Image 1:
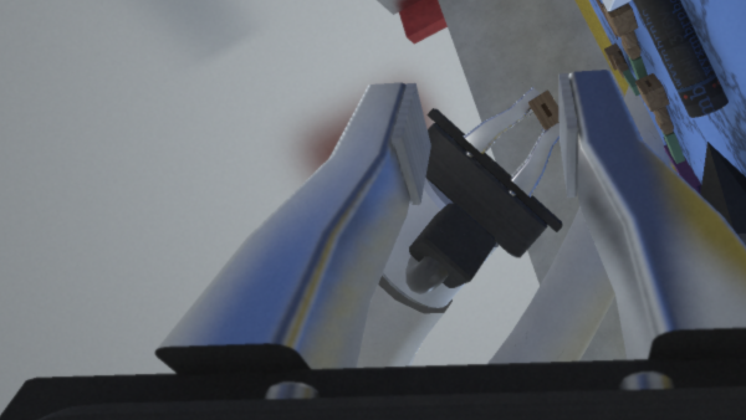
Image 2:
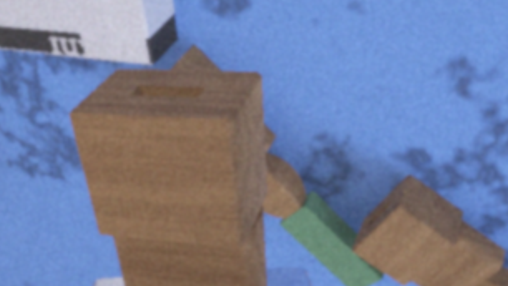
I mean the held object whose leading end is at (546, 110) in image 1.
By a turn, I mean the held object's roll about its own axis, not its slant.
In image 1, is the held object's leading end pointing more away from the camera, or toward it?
Toward

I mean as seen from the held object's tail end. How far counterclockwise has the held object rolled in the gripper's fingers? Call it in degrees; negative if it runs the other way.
17
